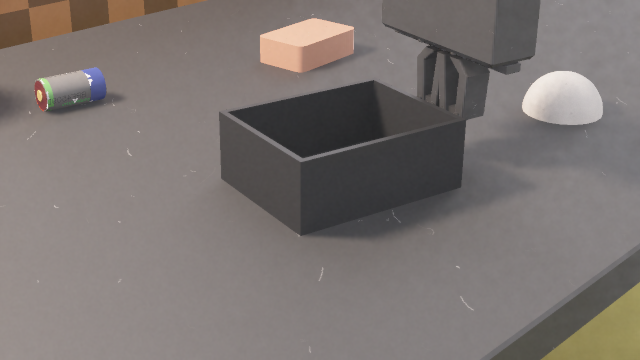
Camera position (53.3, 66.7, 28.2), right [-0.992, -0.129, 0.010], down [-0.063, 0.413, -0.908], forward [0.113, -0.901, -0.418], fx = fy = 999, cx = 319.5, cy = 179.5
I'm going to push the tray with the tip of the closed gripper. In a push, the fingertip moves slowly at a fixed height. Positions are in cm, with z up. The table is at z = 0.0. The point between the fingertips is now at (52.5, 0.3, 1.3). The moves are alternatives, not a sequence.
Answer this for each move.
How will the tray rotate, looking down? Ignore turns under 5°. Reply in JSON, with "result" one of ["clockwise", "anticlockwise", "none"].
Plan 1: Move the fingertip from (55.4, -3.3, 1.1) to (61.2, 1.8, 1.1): {"result": "anticlockwise"}
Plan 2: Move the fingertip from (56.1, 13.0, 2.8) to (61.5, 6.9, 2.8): {"result": "clockwise"}
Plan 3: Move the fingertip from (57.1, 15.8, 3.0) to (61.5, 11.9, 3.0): {"result": "clockwise"}
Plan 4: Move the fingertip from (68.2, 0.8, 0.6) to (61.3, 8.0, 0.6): {"result": "anticlockwise"}
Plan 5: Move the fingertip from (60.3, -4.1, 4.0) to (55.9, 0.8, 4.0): {"result": "clockwise"}
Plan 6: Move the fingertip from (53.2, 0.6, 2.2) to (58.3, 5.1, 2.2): {"result": "none"}
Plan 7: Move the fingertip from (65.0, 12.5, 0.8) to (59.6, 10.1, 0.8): {"result": "anticlockwise"}
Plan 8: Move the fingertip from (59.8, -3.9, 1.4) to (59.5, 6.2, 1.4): {"result": "clockwise"}
